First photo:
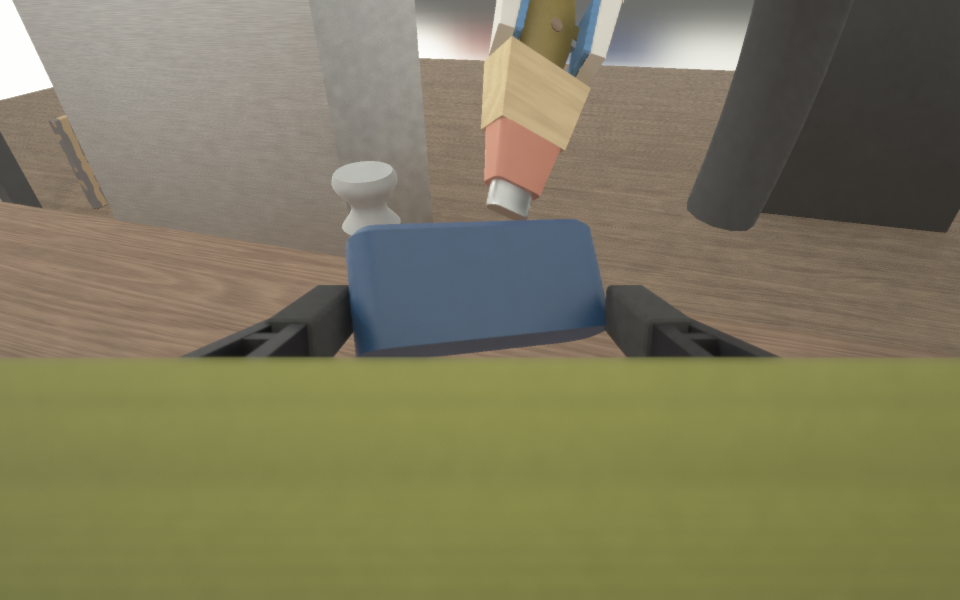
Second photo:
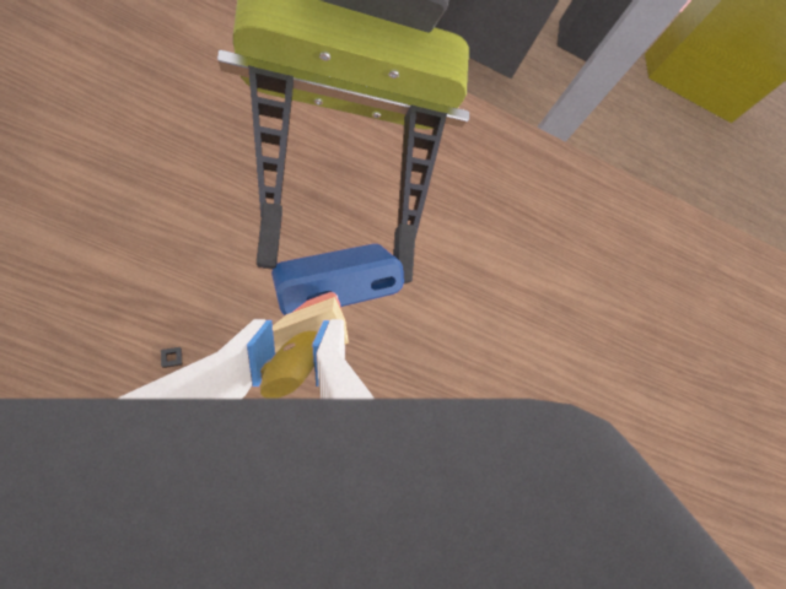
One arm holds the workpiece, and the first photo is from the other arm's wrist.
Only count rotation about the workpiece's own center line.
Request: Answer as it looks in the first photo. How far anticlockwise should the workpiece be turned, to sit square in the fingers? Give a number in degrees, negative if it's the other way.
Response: 21
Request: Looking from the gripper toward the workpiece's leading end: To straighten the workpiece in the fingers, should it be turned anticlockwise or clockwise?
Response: Clockwise
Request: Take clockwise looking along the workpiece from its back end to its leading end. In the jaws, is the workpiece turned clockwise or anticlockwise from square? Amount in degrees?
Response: Anticlockwise, 21 degrees
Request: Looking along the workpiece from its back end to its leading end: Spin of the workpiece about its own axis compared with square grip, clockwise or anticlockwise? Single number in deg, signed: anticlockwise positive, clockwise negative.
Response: 21
